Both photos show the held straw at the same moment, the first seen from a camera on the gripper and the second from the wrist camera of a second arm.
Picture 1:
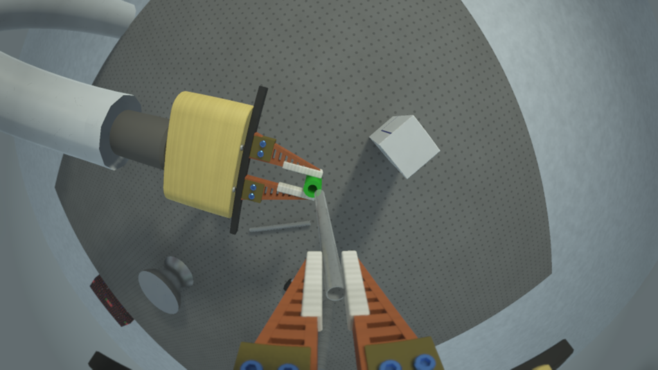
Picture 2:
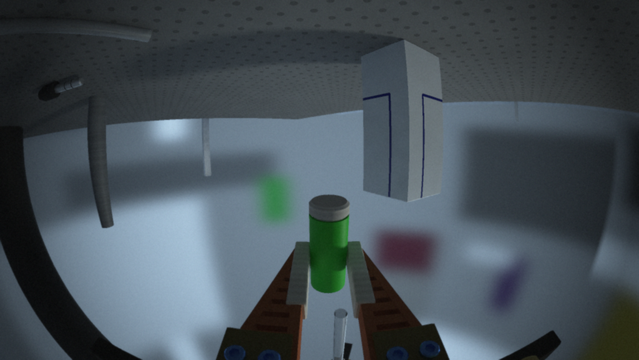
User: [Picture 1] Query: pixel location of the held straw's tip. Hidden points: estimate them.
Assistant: (319, 194)
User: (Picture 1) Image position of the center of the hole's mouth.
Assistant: (312, 189)
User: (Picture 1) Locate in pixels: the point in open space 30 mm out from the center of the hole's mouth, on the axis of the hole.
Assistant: (310, 204)
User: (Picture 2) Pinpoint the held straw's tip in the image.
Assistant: (340, 313)
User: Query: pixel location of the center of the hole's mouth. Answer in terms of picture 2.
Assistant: (327, 281)
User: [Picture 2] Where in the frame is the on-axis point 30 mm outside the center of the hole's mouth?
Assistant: (326, 325)
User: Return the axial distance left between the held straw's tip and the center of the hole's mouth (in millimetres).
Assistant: 25.1 mm
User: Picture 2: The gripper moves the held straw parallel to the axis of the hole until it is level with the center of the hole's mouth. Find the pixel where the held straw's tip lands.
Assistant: (343, 275)
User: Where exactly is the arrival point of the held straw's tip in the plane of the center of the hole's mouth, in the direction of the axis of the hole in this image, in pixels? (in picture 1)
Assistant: (319, 182)
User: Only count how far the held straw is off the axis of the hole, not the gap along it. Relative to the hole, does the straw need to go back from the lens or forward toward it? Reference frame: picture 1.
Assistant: Back from the lens, 5.9 mm.
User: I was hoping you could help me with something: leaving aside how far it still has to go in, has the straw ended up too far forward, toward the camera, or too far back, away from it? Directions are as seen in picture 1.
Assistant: forward
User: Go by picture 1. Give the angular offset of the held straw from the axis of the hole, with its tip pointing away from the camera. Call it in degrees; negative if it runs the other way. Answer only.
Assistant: 1
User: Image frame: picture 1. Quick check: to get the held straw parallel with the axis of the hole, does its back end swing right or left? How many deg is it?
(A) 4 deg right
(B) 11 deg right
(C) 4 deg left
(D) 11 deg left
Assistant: C
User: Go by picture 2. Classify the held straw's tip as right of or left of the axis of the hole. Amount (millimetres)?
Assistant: right, 6.5 mm
